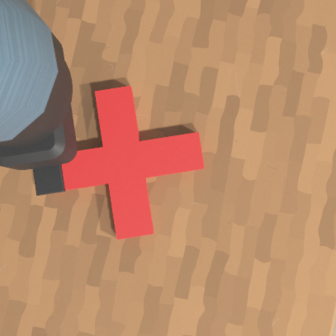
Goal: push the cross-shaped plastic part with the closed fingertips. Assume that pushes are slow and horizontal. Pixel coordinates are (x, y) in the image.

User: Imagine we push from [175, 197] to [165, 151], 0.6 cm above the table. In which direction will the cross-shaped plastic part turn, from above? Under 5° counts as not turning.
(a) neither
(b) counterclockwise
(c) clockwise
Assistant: b
